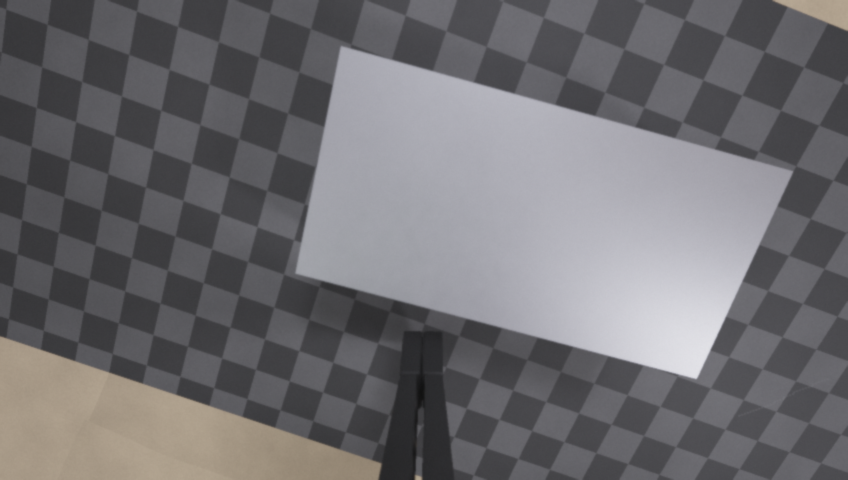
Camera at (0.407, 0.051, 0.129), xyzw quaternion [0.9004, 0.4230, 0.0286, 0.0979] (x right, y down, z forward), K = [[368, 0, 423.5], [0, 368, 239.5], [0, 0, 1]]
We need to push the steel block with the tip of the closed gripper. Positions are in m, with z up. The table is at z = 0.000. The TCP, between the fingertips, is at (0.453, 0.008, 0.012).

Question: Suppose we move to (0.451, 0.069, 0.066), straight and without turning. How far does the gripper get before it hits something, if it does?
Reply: About 0.025 m
